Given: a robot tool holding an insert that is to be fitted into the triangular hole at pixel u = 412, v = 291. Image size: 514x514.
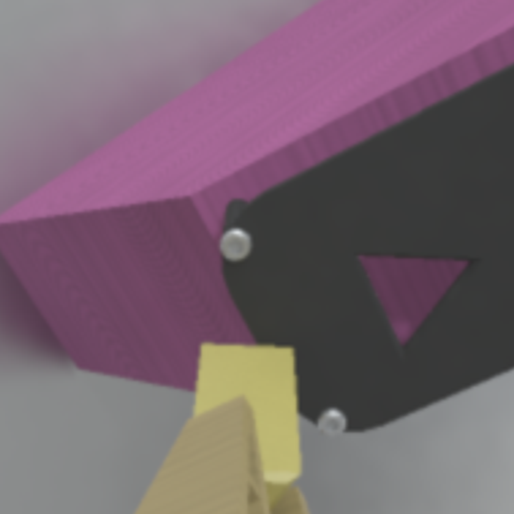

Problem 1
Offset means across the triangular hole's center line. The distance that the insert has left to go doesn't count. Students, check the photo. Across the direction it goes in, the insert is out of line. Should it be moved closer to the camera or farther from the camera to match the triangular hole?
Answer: Closer
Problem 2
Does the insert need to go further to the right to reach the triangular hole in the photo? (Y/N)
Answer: Y
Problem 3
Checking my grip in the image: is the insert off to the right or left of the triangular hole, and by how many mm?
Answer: Left, 31.9 mm
